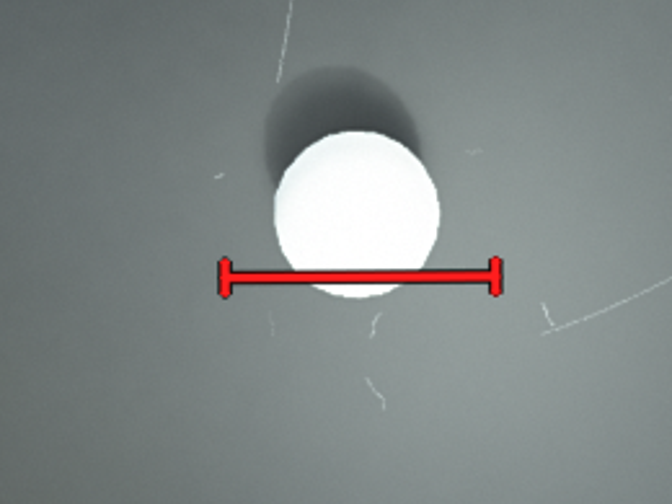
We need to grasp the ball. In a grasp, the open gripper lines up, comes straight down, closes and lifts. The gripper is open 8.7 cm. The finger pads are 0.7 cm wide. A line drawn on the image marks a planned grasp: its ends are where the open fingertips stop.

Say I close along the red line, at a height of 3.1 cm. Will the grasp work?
No
